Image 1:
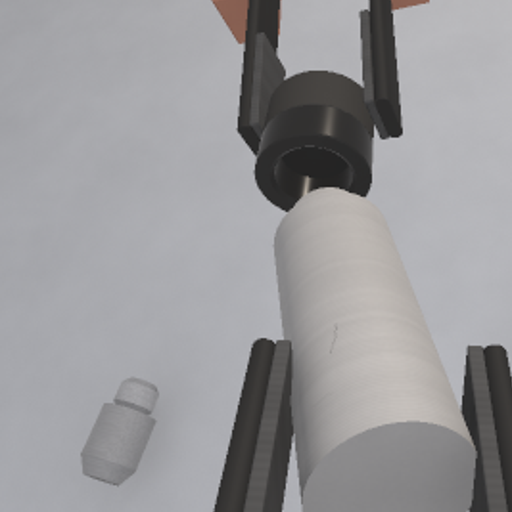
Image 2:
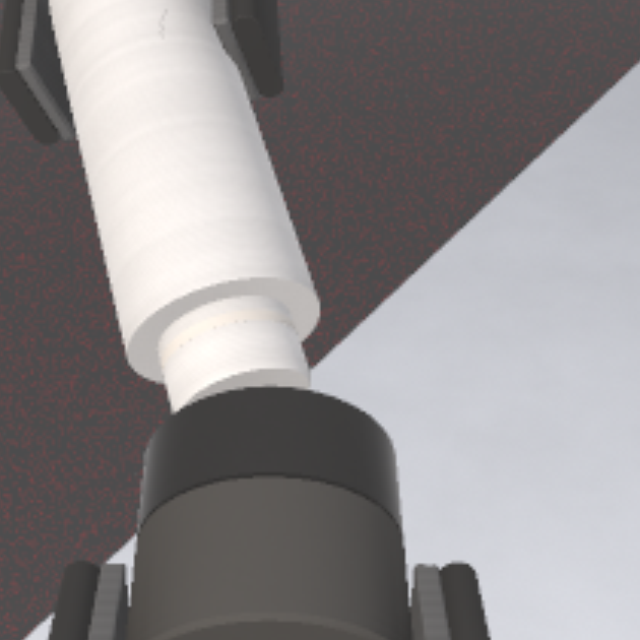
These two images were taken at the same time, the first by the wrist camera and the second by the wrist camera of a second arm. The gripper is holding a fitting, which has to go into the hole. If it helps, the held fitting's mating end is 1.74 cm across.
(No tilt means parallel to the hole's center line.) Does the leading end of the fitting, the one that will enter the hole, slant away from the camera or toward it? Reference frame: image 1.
away

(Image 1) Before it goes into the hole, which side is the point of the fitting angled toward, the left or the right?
It's angled toward the left.

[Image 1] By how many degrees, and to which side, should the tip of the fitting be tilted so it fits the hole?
10° to the right

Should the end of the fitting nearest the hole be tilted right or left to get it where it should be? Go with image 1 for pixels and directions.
right

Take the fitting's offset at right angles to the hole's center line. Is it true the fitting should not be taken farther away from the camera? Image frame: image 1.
Yes

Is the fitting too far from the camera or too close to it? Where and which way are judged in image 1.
Too far from the camera, by 1.9 mm.

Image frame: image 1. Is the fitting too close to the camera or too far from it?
Too far

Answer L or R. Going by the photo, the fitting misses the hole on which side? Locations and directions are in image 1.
R

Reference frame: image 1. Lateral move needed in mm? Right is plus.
-4.2 mm

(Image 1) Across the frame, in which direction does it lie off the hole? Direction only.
right
